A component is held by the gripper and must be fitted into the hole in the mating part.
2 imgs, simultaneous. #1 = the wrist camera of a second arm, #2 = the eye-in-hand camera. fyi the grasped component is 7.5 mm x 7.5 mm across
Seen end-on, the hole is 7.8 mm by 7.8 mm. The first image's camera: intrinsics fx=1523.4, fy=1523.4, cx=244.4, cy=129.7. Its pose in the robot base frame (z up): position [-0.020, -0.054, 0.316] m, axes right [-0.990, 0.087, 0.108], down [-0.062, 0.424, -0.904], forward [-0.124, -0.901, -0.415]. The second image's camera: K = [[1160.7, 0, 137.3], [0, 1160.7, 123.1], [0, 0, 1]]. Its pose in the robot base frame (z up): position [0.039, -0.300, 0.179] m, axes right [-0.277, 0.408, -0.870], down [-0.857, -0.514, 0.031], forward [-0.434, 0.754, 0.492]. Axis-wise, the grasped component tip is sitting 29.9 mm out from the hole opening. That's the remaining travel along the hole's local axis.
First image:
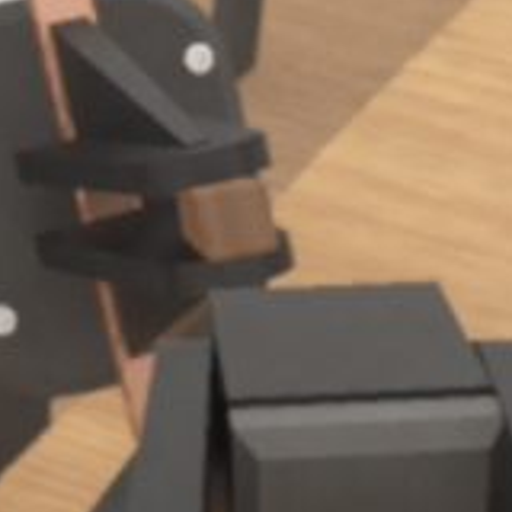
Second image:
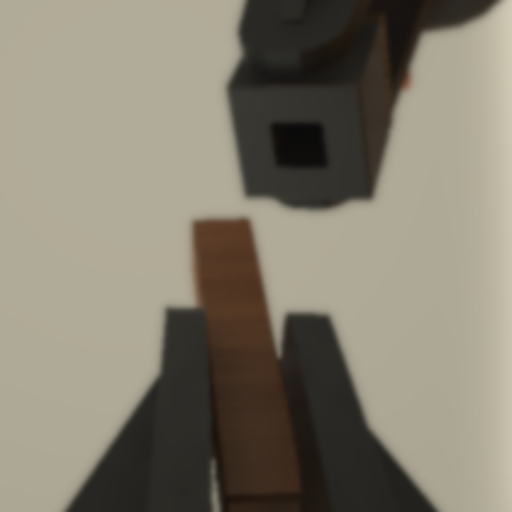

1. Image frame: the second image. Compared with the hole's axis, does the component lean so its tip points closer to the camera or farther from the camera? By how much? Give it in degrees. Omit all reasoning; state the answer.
9° farther
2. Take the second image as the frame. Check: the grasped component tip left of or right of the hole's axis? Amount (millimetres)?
5.0 mm left
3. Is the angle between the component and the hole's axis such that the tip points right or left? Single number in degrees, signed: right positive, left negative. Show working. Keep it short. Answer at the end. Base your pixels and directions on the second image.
Tip at (220, 241)
30 mm back along its center line: (246, 406)
If it were straight, that would be at (147, 411)
The difference has a component of 89.3 px right
At about 9.82 px/mm, that's 89.3 / 9.82 = 9.1 mm
Its tail end leans asin(9.1 / 30) = 18° that way, so its tip points left
So: -18
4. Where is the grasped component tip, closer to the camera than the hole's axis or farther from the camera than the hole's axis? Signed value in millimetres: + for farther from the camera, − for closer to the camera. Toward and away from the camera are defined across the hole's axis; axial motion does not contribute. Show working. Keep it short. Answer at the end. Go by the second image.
The second image: tip at (220, 241), hole at (299, 145)
The first image: tip at (238, 221), hole at (321, 386)
Let g be the gap along the axis, d the offset away from the second image's camera, and s the offset to the right in the second image
s ≈ -5.0 mm
In the second image it looks 14.5 mm out along the axis: 0.56 g + 0.83 d + 0.02 s = 14.5
In the first image it looks -3.3 mm across the axis (right is positive): 0.99 d + 0.17 s = -3.3
Solving: g = 29.7 mm, d = -2.5 mm
So: -2.5
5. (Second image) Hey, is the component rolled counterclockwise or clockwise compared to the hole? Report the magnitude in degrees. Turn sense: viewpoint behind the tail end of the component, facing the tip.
9° clockwise
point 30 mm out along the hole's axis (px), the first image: (279, 250)
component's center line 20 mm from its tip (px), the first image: (222, 214)
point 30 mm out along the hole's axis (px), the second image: (251, 270)
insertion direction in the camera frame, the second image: [0.31, -0.51, 0.80]
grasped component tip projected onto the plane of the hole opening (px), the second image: (272, 119)
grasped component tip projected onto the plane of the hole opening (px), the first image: (271, 353)
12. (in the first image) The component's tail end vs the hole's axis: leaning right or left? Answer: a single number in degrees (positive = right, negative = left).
-5
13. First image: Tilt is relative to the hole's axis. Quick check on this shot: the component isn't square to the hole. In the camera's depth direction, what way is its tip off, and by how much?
Toward the camera, 19°
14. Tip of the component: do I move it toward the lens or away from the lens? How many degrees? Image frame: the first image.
Away from the lens, 19°
